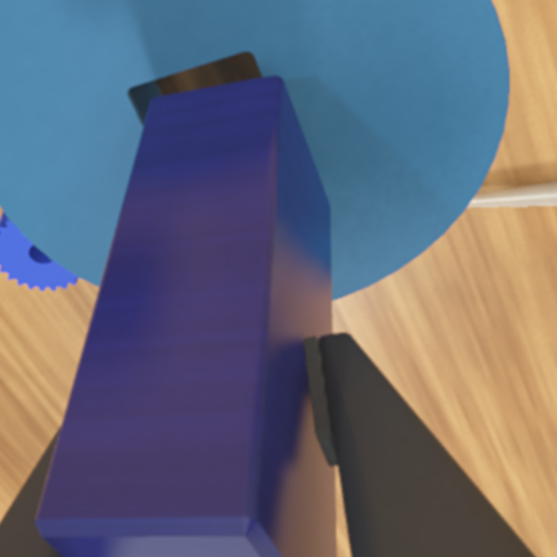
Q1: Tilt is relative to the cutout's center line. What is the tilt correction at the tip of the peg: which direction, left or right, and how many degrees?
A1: Left, 6.7°

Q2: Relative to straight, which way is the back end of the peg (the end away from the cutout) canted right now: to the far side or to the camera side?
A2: Far side

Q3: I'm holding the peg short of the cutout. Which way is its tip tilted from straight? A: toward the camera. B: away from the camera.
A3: A

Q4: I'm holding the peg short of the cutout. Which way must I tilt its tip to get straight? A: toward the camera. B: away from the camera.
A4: B

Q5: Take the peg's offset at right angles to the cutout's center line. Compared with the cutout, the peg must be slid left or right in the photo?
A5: Left

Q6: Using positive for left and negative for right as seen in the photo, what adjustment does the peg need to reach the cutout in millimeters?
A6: +4.5 mm

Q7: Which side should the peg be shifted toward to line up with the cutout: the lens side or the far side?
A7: the far side

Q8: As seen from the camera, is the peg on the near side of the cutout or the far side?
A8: near

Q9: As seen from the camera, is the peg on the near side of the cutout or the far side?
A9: near
